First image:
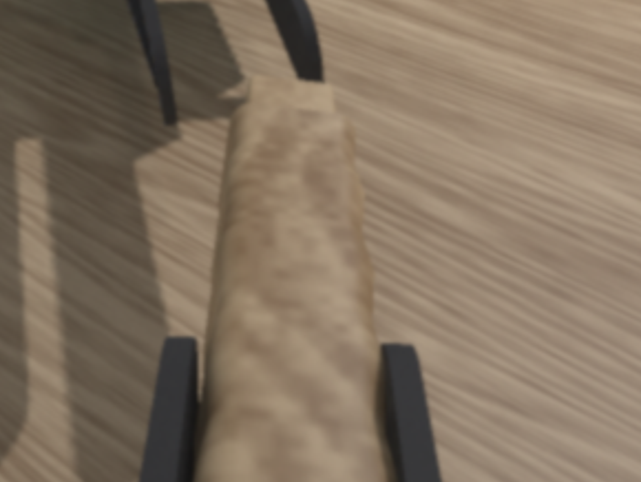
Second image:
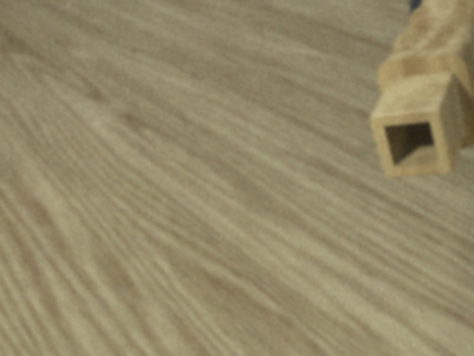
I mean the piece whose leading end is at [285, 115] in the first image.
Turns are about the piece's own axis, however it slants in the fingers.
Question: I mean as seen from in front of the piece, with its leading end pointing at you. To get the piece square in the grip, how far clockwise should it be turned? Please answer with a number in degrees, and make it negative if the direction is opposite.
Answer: +7
